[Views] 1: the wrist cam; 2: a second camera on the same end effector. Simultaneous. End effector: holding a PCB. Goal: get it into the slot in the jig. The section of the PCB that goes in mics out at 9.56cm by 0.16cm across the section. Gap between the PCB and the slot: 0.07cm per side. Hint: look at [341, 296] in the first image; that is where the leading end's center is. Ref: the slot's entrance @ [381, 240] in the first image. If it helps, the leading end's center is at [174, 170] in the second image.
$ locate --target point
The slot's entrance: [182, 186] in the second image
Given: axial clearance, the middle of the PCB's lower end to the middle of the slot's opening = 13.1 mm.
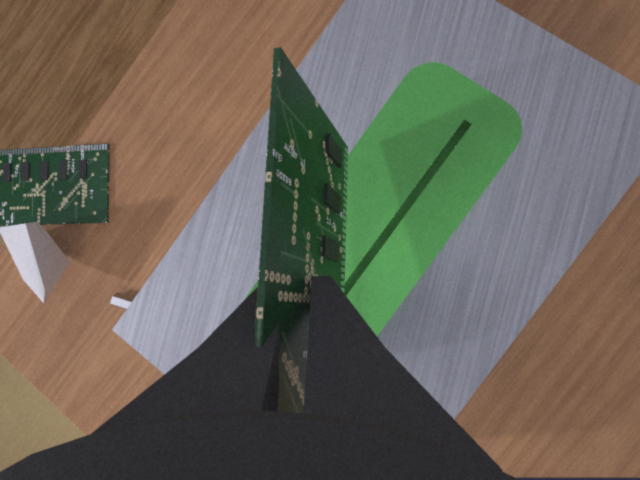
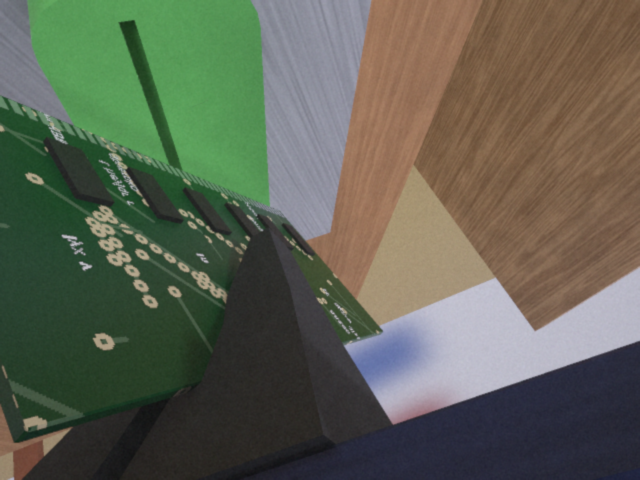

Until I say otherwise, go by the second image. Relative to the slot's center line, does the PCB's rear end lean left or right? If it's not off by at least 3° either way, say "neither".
right
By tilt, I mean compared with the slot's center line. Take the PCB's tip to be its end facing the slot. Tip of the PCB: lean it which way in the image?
Right
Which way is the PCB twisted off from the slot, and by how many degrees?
Counterclockwise, 36.1°
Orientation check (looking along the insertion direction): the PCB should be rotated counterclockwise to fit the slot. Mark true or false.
False
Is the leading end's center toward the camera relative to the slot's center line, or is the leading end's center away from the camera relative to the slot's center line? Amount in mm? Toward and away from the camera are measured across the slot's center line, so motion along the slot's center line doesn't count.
toward, 21 mm
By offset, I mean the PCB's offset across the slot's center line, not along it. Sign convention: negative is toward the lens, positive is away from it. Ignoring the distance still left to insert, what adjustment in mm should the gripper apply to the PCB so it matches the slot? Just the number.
21
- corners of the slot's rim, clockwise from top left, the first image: [462, 122], [469, 127], [301, 356], [294, 351]
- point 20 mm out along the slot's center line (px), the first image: [382, 238]
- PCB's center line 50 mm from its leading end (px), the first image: [267, 284]
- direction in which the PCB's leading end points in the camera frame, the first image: [0.32, 0.19, 0.93]
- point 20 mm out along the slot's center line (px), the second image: [200, 241]
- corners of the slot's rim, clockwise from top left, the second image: [120, 28], [136, 26], [212, 262], [204, 265]
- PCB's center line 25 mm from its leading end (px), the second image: [231, 246]
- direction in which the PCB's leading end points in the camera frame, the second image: [-0.61, -0.69, 0.39]
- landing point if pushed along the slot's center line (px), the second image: [162, 132]
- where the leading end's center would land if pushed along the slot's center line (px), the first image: [345, 291]
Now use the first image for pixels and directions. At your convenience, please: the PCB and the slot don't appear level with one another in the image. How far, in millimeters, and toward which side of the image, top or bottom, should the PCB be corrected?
Toward the top, 17 mm
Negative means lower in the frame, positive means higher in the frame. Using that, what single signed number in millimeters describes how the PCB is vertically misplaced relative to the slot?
-17 mm
